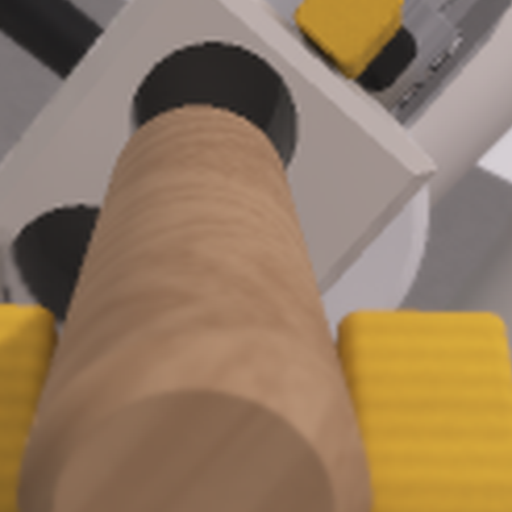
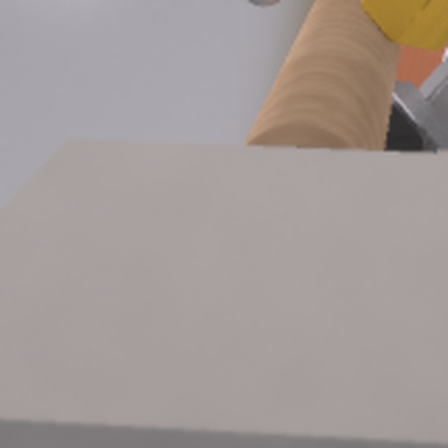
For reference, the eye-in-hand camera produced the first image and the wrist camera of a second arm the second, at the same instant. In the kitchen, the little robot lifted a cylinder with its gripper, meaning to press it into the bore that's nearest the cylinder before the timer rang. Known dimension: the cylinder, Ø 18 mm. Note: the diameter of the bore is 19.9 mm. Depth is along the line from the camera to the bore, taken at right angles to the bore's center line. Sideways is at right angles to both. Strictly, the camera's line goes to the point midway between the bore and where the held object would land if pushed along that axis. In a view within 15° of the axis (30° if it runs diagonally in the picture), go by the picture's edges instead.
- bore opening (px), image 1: (213, 130)
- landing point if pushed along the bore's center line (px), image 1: (198, 153)
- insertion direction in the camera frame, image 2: [-0.06, 0.60, -0.80]
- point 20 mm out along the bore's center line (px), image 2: (271, 205)

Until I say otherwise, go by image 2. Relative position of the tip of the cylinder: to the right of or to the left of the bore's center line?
right

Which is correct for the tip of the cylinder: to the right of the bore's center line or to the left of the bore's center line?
right
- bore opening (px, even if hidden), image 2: (240, 289)
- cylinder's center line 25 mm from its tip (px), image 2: (324, 127)
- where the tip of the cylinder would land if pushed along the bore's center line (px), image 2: (271, 294)
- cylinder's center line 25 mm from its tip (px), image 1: (198, 255)

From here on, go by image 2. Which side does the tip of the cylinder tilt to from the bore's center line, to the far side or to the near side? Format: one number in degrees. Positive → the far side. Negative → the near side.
0
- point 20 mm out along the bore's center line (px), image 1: (216, 163)
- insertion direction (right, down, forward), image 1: [-0.02, -0.38, 0.92]
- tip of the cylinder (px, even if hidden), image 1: (199, 192)
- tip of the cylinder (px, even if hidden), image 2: (300, 203)
